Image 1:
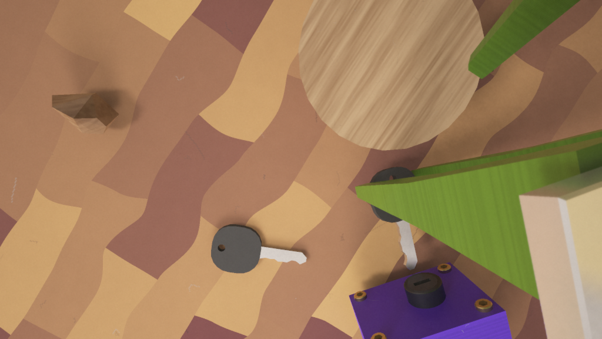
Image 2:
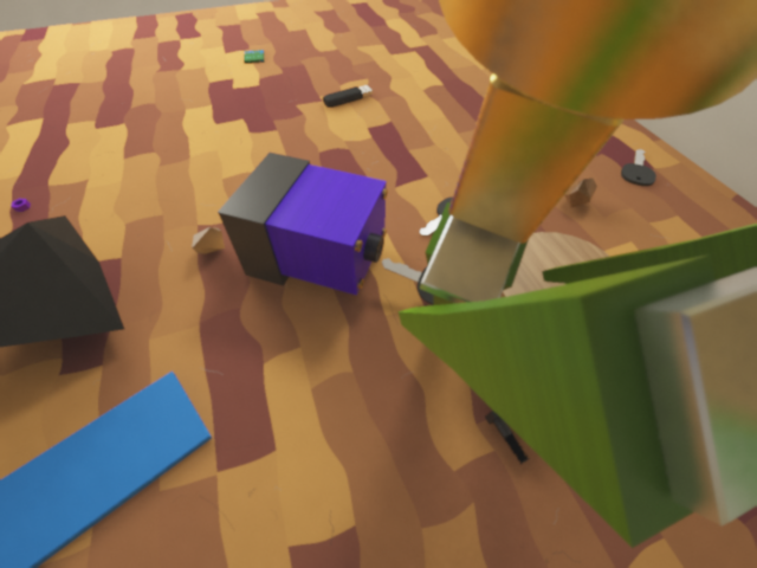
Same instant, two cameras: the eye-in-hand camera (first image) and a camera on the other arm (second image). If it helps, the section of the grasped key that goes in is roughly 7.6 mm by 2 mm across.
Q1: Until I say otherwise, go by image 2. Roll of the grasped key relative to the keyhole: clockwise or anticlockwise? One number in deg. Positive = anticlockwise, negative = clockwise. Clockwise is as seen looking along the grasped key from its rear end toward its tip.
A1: 16

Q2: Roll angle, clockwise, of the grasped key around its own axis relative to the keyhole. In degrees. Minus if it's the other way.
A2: -16

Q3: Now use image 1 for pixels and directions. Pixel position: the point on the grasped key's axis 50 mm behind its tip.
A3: [389, 171]

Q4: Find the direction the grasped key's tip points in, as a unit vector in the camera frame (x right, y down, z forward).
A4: [0.23, 0.97, 0.06]

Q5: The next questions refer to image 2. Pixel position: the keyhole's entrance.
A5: [380, 249]

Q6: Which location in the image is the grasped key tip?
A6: [382, 261]

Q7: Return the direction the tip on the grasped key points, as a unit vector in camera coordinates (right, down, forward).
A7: [-0.91, -0.39, 0.15]

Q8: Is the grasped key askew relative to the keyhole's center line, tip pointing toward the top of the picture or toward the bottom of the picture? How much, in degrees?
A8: up, 8°

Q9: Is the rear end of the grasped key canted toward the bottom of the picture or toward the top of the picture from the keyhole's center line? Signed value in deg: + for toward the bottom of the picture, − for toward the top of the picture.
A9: 8

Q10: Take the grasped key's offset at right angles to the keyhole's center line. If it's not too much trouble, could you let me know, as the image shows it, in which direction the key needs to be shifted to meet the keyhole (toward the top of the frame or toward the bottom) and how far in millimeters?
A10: Toward the top of the frame, 7 mm

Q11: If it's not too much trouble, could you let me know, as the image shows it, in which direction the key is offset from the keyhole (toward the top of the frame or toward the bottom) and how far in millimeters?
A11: Toward the bottom of the frame, 7 mm

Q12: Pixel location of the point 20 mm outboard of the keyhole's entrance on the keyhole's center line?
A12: [412, 257]

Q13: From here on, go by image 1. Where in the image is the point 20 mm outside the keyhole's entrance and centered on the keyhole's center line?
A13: [411, 243]

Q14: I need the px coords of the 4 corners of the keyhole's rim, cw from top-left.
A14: [413, 283], [429, 278], [431, 280], [415, 286]

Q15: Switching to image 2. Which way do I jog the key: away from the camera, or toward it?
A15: toward

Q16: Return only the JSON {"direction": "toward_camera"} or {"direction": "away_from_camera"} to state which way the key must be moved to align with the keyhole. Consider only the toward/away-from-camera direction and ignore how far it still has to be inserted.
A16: {"direction": "toward_camera"}

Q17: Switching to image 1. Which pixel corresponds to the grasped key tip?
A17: [411, 268]

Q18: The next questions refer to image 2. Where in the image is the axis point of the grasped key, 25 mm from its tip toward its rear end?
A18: [419, 276]

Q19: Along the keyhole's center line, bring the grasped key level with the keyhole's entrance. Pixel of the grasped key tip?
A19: [380, 260]

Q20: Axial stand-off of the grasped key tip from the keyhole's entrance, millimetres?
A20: 2 mm

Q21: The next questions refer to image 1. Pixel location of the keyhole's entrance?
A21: [422, 282]

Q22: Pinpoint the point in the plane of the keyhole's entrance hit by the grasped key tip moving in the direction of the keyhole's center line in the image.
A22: [412, 271]

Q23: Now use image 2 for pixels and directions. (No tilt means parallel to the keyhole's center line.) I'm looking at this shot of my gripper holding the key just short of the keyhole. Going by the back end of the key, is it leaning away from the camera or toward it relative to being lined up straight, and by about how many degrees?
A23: Away from the camera, 2°

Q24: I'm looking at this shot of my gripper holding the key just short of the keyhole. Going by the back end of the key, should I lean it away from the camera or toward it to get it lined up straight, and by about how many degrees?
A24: Toward the camera, 2°
